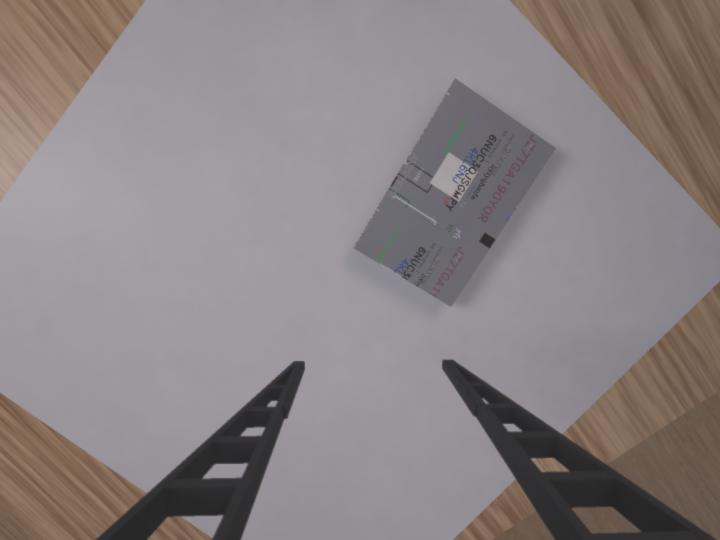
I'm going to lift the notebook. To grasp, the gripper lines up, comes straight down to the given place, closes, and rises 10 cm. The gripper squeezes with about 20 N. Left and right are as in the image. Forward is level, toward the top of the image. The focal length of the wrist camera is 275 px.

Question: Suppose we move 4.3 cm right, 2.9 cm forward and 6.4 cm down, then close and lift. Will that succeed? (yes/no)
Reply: no

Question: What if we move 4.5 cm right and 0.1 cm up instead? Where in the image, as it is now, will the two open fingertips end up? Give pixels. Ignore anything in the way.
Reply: (395, 365) and (531, 364)

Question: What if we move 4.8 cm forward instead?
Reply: (302, 270) and (445, 269)

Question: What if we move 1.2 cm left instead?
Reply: (280, 365) and (418, 364)
